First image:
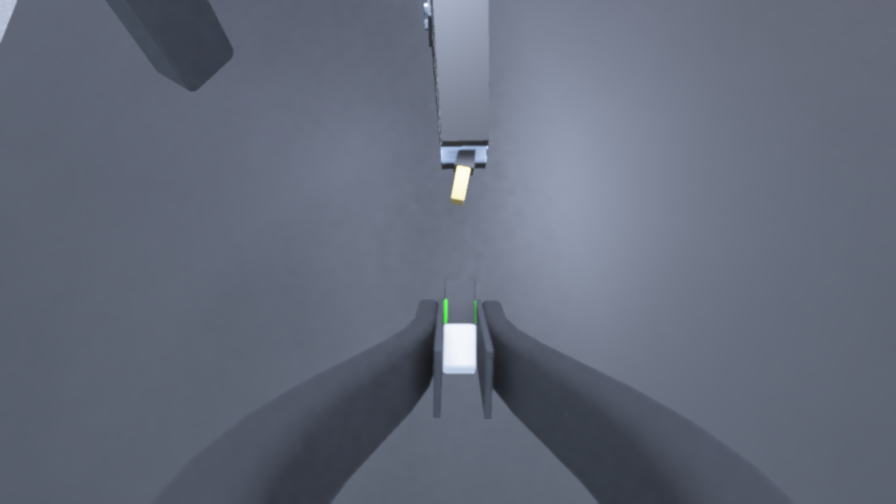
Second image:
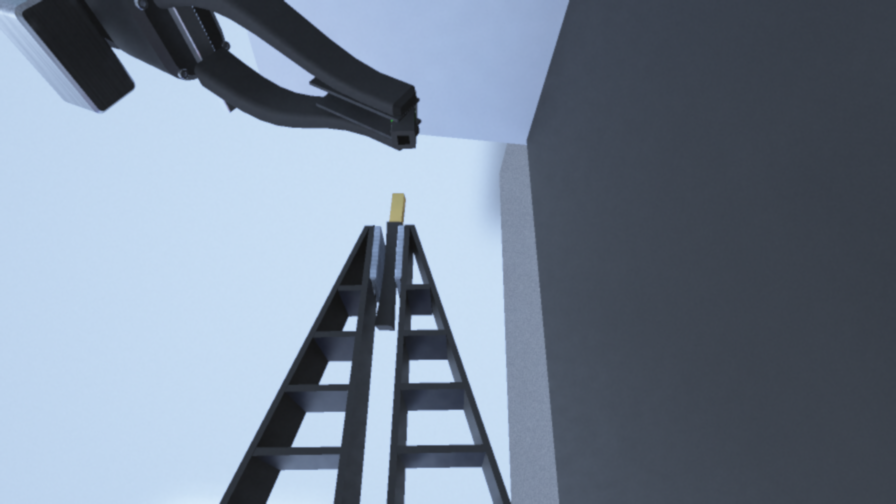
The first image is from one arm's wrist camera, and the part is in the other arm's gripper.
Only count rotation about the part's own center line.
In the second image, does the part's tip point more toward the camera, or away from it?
Away
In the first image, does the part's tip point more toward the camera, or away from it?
Toward
